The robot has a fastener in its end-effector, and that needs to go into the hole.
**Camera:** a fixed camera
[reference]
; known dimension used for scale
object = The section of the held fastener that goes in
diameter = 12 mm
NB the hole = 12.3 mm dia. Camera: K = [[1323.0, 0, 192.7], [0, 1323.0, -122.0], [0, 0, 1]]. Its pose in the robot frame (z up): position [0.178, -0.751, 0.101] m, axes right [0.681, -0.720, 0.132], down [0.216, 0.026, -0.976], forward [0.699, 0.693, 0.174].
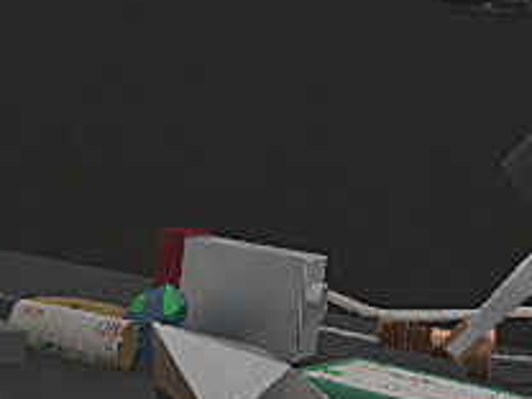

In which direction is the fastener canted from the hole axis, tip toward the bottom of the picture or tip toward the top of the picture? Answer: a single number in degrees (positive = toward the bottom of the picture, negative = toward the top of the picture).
0.7
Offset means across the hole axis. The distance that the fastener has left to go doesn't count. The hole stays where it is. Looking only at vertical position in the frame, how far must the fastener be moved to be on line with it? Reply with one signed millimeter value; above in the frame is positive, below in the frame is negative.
+8 mm
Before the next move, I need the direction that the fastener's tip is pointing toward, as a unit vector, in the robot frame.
[-0.49, 0.87, 0.00]
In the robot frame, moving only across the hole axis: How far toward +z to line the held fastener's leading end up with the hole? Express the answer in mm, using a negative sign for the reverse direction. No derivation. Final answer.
8
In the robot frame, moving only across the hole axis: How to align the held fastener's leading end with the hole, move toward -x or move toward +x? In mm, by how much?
Unclear from this view: somewhere between 15 mm -x and 3 mm +x. A closer look or another angle would help.
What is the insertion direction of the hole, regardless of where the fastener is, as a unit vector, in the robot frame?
[-0.37, 0.93, 0.00]
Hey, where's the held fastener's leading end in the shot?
[378, 332]
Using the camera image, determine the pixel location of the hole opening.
[323, 301]
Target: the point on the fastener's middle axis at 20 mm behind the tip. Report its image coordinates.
[425, 340]
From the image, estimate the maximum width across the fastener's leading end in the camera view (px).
28
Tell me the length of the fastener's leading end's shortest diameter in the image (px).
3
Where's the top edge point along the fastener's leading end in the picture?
[380, 318]
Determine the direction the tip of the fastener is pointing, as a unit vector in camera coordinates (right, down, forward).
[-0.96, -0.09, 0.27]
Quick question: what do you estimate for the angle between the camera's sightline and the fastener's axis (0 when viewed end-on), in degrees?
84.5
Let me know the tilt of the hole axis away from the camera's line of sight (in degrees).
74.8
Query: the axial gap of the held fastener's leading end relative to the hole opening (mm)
26
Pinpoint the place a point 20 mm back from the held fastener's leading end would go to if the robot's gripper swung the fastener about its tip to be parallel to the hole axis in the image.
[424, 341]
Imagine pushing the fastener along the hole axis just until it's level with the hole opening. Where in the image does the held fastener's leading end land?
[321, 321]
